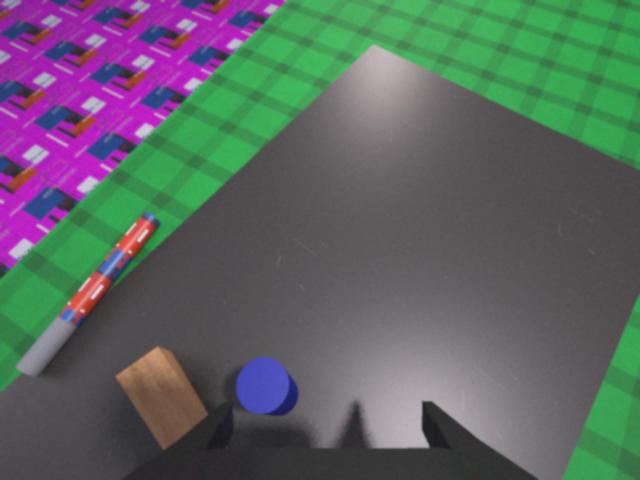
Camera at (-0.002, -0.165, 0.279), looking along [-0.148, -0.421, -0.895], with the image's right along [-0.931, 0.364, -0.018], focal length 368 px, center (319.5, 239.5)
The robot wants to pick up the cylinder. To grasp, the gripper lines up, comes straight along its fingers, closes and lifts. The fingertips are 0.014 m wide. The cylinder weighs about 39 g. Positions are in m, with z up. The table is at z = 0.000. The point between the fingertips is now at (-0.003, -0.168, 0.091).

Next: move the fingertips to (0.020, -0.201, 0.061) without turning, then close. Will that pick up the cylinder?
Yes
